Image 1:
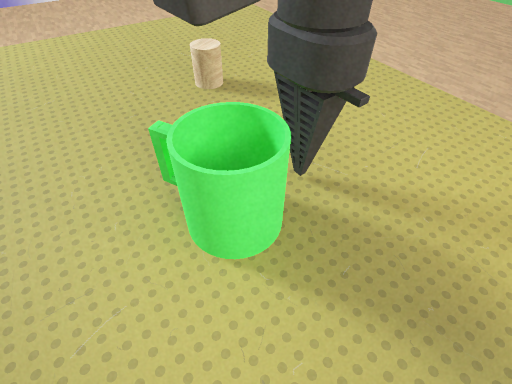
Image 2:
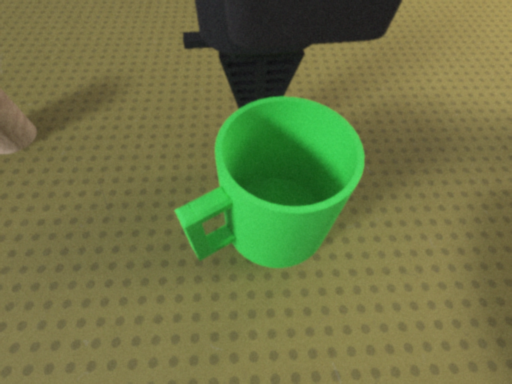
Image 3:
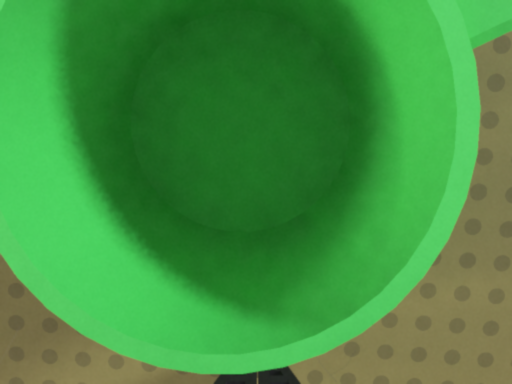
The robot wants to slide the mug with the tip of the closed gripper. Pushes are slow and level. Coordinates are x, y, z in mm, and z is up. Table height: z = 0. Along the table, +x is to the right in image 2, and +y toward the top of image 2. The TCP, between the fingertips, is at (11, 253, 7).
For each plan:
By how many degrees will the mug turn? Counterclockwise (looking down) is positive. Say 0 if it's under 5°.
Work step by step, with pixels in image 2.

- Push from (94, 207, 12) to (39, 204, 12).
Center of mass: (273, 198)
Path: (355, 178) to (289, 180)
Looking along the push, its line passes 32 mm right of the center of mass.
Pushing on the right turns it counterclockwise.
Answer: 27
